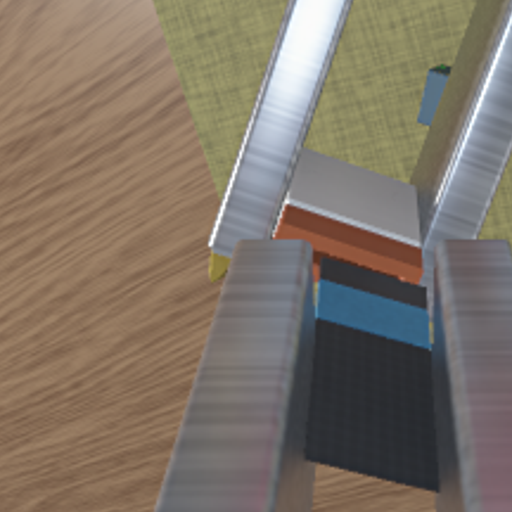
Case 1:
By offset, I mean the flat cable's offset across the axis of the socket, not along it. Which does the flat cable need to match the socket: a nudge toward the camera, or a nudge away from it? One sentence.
It needs a nudge away from the camera.

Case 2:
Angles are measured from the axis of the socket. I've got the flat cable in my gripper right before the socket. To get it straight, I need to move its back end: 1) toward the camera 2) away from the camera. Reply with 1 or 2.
1

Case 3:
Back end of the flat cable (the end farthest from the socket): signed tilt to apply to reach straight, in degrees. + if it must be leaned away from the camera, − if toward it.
-5.9°

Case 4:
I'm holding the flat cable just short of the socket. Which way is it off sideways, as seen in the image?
Right.

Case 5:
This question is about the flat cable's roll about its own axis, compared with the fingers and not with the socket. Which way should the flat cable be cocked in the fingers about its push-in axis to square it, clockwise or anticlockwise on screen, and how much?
anticlockwise, 20.4°
